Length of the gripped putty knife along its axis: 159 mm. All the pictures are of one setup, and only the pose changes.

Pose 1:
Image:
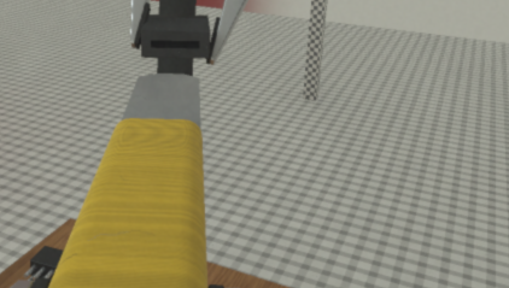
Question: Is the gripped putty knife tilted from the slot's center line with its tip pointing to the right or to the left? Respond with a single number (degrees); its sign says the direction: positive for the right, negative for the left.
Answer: 0
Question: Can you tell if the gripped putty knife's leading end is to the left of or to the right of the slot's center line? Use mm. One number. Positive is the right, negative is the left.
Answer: 0.0
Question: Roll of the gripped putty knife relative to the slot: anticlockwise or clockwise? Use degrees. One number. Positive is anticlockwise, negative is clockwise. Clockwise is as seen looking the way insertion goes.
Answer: 0
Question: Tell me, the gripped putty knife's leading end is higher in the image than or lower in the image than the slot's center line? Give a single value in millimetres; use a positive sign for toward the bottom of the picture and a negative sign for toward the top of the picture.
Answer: -0.1
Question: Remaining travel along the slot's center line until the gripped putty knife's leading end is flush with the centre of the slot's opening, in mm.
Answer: Can't tell exactly when looking along the axis: roughly 43 to 72 mm. A look from the side would settle it.

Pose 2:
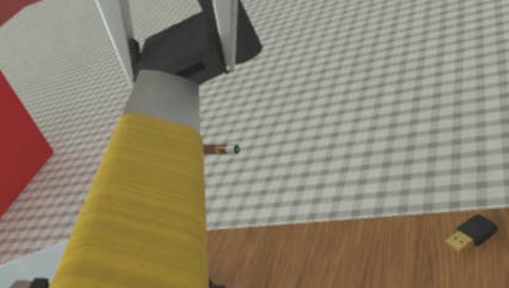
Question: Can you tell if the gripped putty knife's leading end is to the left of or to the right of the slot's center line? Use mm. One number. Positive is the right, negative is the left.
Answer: -3.0
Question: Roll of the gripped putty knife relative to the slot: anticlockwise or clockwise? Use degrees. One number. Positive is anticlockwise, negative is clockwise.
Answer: -42
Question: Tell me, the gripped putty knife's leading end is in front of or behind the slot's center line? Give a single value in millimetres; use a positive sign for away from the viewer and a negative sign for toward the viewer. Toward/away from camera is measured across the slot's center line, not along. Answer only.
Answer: -4.4
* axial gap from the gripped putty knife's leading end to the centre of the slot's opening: 10.8 mm

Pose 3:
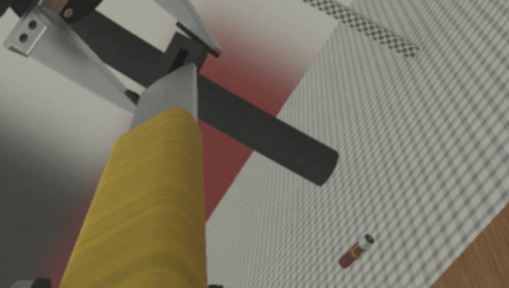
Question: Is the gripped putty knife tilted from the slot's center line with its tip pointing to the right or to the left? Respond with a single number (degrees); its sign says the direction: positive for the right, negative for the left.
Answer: -2
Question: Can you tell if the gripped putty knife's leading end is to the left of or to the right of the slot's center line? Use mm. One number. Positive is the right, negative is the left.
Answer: 0.2
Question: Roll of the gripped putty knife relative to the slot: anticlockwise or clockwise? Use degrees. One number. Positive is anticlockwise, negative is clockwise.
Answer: -32
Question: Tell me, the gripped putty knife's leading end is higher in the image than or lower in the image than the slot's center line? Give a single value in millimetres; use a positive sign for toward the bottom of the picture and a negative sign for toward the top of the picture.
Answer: 0.1
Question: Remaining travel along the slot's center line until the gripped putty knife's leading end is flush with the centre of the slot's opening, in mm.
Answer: Can't tell exactly when looking along the axis: roughly 0 to 19 mm. A look from the side would settle it.

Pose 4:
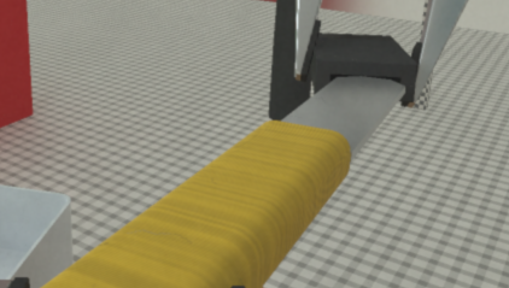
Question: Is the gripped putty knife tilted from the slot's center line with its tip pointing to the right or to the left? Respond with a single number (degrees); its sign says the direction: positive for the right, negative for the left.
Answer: 19
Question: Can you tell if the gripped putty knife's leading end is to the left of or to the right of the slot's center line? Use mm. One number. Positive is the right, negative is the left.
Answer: 3.2
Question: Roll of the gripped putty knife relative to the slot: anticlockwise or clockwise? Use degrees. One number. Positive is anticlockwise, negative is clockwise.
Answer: 0
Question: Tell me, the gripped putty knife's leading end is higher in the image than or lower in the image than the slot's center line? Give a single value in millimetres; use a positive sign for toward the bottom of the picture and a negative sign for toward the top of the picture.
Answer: -1.0
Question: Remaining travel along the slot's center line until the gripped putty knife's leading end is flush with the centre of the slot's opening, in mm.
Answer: Can't tell exactly when looking along the axis: roughly 0 to 8 mm. A look from the side would settle it.

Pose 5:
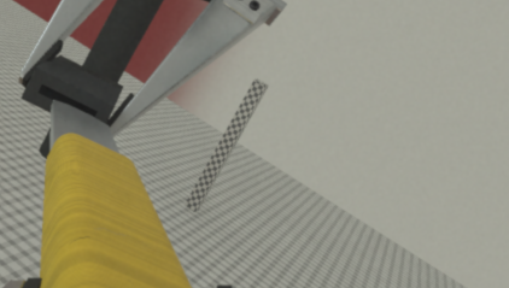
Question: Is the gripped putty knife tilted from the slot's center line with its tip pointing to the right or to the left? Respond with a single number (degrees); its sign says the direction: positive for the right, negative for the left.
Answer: -9
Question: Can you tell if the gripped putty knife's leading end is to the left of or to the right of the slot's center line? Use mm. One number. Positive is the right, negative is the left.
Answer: 4.3
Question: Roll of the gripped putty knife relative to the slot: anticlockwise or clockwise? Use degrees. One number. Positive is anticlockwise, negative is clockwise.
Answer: -1
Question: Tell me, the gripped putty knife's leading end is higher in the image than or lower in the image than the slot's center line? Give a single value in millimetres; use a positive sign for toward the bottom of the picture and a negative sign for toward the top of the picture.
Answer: 3.2
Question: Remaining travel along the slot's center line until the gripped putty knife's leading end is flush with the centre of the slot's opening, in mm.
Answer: Can't tell exactly when looking along the axis: roughly 0 to 8 mm. A look from the side would settle it.
